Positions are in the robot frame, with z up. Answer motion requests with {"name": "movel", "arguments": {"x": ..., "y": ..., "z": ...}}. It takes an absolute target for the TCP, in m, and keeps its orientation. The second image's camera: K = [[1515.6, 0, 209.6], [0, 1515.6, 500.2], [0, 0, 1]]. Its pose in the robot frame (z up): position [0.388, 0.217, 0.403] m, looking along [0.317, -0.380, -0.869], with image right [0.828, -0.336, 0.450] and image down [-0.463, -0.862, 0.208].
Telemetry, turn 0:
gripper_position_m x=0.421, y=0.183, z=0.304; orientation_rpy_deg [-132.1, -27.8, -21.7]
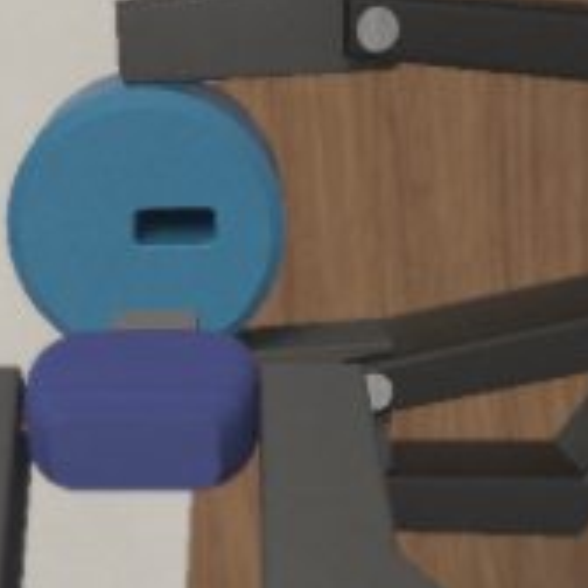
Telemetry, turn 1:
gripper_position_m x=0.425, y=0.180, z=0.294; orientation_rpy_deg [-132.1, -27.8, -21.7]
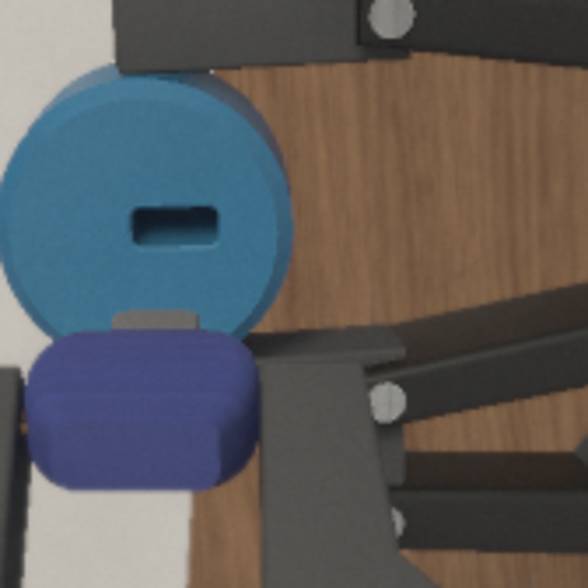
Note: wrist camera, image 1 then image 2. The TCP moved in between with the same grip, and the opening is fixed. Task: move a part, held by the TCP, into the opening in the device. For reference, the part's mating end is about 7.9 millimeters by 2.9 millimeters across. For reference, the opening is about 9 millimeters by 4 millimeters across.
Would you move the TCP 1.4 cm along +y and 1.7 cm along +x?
{"name": "movel", "arguments": {"x": 0.442, "y": 0.194, "z": 0.294}}
